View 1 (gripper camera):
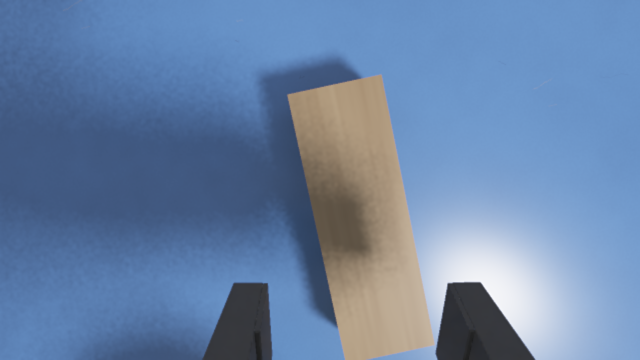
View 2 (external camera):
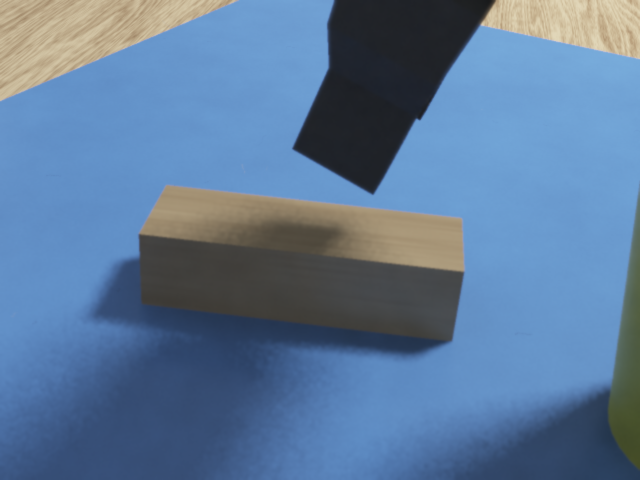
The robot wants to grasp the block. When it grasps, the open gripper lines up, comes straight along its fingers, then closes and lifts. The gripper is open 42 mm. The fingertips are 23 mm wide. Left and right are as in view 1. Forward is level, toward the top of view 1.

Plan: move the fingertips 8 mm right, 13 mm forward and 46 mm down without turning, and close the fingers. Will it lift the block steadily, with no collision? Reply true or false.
true
